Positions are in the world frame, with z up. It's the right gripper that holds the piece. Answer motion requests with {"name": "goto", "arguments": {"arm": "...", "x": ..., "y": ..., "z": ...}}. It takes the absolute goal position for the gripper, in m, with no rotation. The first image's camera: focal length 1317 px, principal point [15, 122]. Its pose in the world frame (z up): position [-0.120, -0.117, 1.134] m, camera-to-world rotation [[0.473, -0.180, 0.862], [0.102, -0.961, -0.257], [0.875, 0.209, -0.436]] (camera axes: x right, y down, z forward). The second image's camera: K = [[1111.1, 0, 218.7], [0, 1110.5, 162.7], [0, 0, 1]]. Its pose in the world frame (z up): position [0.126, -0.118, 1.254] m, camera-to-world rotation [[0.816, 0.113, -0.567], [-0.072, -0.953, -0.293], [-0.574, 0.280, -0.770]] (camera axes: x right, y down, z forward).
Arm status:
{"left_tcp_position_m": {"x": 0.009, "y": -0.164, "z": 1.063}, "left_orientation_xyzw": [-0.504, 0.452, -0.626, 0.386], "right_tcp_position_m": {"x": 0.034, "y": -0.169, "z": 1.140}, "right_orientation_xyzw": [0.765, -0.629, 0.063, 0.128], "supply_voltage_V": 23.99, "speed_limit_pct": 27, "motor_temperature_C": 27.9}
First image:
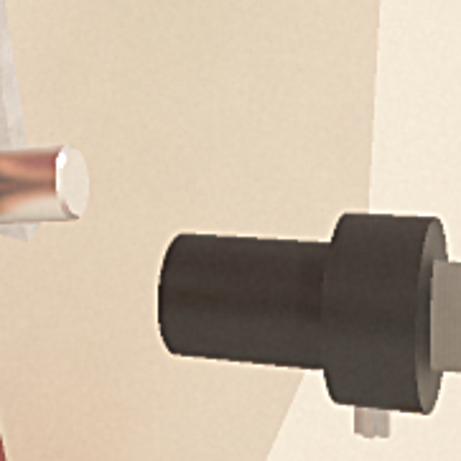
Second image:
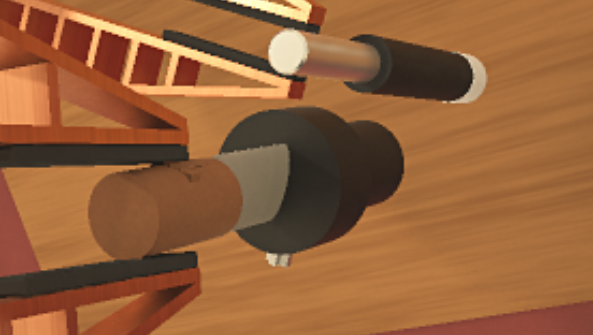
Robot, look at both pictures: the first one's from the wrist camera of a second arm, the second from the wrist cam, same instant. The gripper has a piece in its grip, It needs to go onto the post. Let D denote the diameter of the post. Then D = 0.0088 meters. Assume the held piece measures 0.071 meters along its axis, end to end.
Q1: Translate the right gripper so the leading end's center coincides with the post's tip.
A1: {"name": "goto", "arguments": {"arm": "right", "x": 0.014, "y": -0.151, "z": 1.133}}
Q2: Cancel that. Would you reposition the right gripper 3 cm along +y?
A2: {"name": "goto", "arguments": {"arm": "right", "x": 0.034, "y": -0.139, "z": 1.140}}
